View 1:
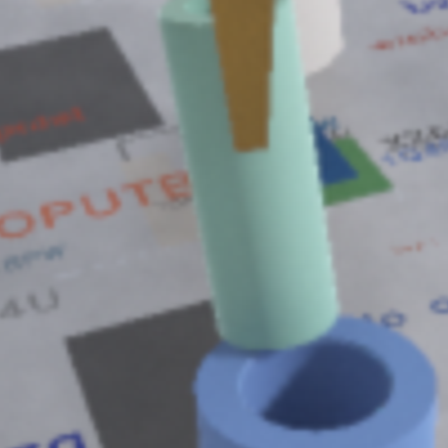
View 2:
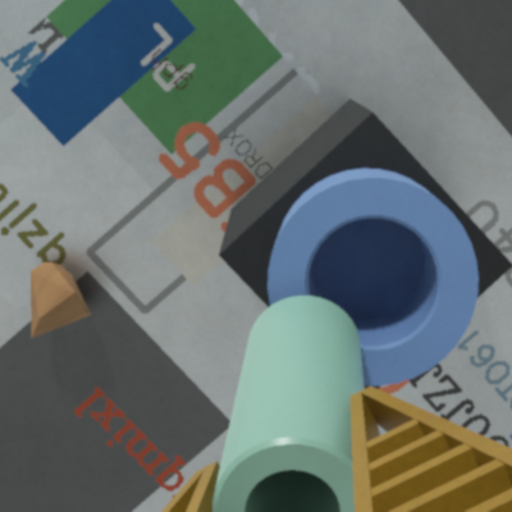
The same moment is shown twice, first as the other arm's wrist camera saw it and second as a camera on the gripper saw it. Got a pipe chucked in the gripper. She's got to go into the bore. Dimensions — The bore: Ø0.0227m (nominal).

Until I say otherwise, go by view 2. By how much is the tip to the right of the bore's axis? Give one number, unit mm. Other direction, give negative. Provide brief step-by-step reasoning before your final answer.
Tip at [304, 349], bore at [373, 283]
Gap along the axis ≈ 1.5 mm
Pushed straight in, it lands at [304, 347]
Its miss has a component of 69.0 px to the left
Scale that way ≈ 5.73 px/mm
Offset = 69.0 / 5.73 = 12.0 mm
So: -12.0
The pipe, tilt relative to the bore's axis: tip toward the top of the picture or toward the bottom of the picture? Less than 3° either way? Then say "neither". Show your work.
Tip at [304, 349]
50 mm back along its center line: [293, 498]
If it were straight, that would be at [297, 447]
The difference has a component of 52.3 px toward the bottom of the picture
At about 7.79 px/mm, that's 52.3 / 7.79 = 6.7 mm
Its rear end leans asin(6.7 / 50) = 8° that way, so its tip points toward the top of the picture
So: up
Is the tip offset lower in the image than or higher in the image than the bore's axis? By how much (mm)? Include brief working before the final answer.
Tip at [304, 349], bore at [373, 283]
Gap along the axis ≈ 1.5 mm
Pushed straight in, it lands at [304, 347]
Its miss has a component of 63.7 px toward the bottom of the picture
Scale that way ≈ 5.63 px/mm
Offset = 63.7 / 5.63 = 11.3 mm
So: 11.3 mm lower
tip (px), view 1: [278, 317]
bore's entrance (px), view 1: [316, 381]
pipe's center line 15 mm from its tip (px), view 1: [264, 235]
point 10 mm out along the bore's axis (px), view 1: [315, 327]
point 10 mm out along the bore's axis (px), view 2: [376, 293]
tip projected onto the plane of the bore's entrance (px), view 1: [278, 324]
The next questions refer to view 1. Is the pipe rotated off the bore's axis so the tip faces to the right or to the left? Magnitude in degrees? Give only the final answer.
7° right
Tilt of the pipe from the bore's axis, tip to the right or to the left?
right
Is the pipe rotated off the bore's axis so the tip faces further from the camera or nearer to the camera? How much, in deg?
4° nearer
